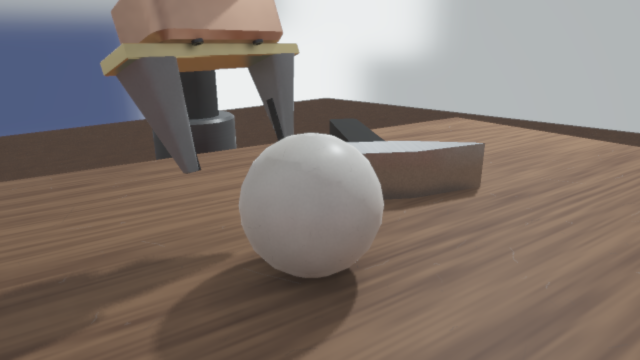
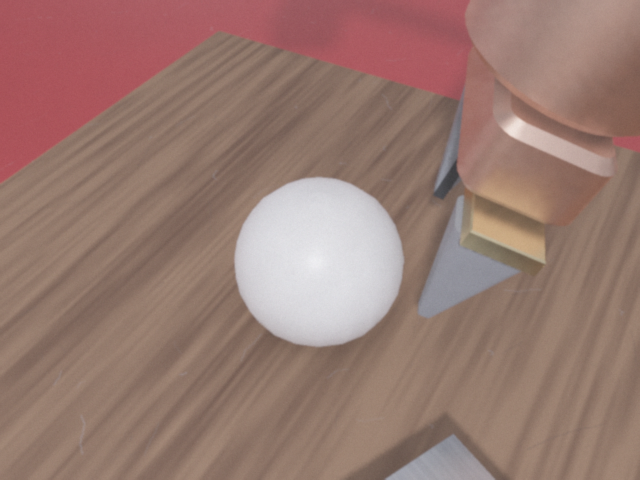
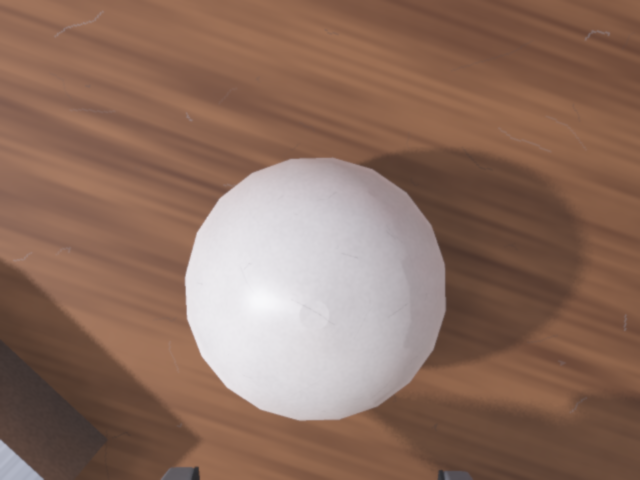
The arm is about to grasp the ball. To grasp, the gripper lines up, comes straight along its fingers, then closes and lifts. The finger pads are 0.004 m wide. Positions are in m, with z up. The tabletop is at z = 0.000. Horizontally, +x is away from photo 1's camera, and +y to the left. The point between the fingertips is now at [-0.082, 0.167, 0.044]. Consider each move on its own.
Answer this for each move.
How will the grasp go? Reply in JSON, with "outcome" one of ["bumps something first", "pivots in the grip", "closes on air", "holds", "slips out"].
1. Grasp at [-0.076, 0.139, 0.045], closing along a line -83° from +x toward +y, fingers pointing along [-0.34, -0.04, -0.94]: {"outcome": "closes on air"}
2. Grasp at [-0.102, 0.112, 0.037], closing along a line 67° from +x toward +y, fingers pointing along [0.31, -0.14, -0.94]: {"outcome": "bumps something first"}
